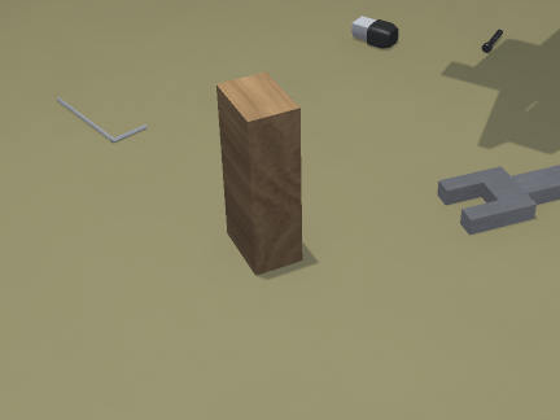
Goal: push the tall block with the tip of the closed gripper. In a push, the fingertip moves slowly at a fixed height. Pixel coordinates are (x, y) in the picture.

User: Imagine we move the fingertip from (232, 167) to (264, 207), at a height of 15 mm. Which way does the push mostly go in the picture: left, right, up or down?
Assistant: down

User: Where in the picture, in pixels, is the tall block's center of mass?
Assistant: (260, 175)

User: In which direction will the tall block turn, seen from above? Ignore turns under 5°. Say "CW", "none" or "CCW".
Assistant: CW
